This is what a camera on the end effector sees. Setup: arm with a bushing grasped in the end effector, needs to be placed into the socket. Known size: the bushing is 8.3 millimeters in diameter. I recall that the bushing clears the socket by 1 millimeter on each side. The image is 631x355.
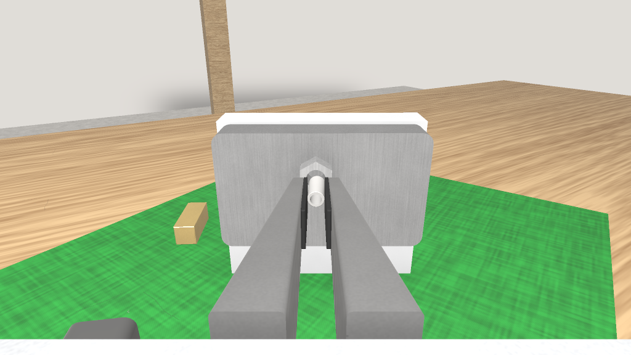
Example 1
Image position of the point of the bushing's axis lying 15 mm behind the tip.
(316,196)

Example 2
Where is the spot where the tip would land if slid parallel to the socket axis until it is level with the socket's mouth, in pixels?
(317,180)

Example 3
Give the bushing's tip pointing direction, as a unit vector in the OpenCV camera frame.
[0.03, -0.41, 0.91]

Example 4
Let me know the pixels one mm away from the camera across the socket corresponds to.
1.8

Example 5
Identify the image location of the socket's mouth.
(315,179)

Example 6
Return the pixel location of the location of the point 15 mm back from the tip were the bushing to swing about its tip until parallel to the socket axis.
(317,195)

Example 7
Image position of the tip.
(317,183)

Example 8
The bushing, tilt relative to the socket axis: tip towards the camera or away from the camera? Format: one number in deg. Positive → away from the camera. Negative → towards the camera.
-2

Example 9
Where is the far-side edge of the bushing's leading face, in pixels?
(317,190)

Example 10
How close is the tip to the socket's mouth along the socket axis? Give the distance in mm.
3.4 mm

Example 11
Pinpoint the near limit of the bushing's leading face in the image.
(317,175)

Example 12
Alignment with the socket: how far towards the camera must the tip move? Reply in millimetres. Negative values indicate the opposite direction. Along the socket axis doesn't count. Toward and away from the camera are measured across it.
0.9

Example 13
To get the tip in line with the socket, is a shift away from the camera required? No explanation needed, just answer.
no
